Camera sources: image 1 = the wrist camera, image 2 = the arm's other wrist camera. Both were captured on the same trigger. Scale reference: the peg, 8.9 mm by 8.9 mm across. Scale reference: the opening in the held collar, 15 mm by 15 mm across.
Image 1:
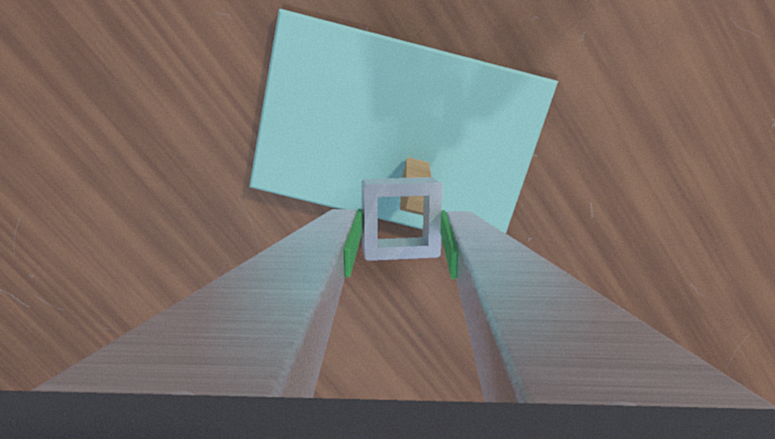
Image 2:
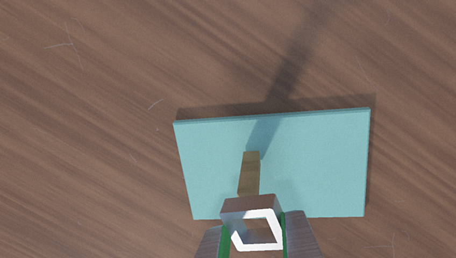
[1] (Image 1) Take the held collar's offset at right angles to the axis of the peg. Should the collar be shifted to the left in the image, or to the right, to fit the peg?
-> It should be shifted to the right.

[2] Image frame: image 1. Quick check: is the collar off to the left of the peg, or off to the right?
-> It's off to the left.

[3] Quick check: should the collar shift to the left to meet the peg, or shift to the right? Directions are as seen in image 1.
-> It should shift to the right.

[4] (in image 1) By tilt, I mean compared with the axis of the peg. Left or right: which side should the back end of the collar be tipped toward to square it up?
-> Left

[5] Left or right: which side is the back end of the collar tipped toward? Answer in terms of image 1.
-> Right

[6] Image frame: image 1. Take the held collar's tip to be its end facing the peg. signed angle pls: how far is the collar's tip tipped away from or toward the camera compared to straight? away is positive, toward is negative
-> +4.6°

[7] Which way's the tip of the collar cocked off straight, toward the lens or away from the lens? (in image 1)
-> Away

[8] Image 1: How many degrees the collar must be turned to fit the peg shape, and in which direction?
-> 13.5° clockwise
